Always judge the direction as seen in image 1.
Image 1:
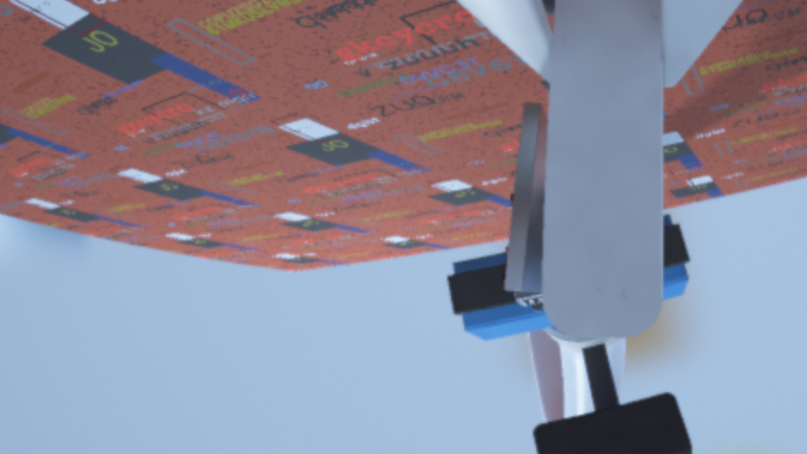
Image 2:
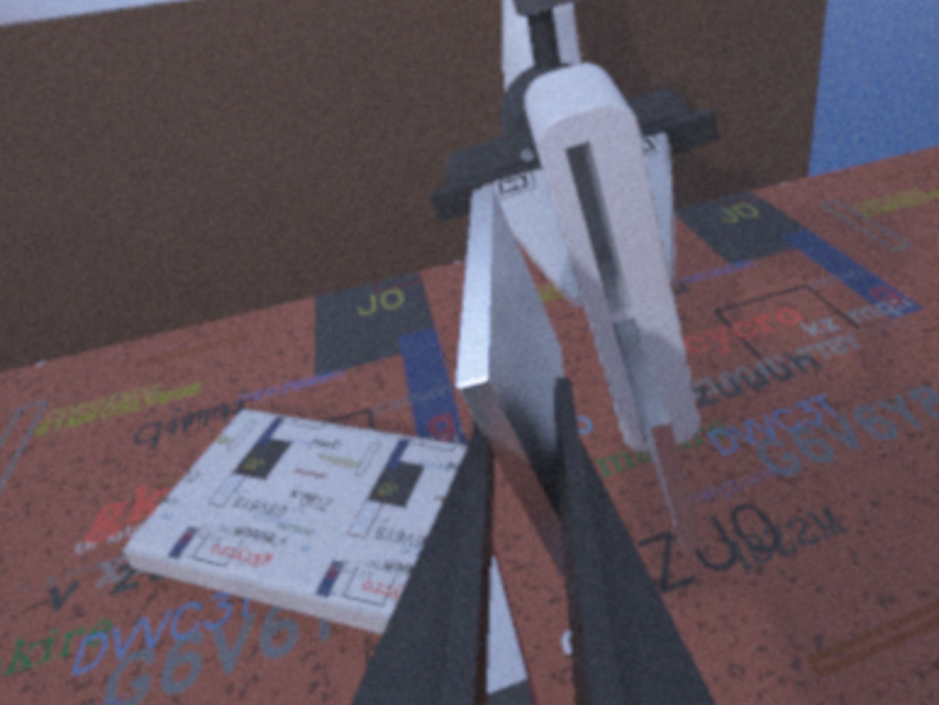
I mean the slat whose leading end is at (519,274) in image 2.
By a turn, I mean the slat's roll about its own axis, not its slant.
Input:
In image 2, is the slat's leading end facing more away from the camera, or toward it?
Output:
away
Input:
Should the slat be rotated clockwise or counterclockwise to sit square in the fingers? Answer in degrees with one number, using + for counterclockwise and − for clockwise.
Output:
18
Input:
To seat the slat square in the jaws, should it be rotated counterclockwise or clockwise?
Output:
counterclockwise
